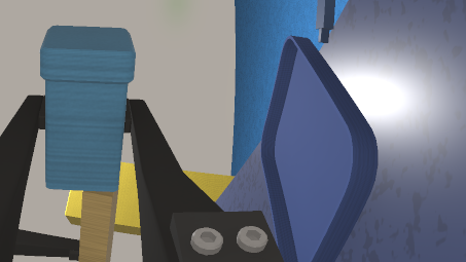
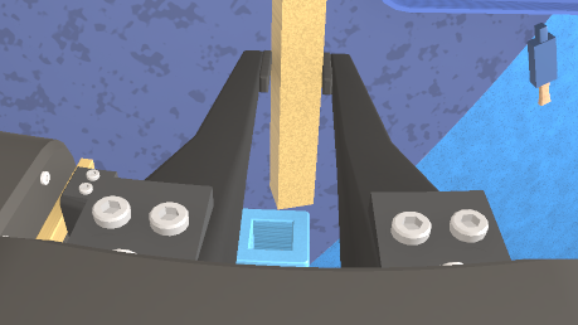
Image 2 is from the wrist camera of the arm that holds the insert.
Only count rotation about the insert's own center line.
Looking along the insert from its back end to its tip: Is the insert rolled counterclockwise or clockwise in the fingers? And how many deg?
Counterclockwise, 16°
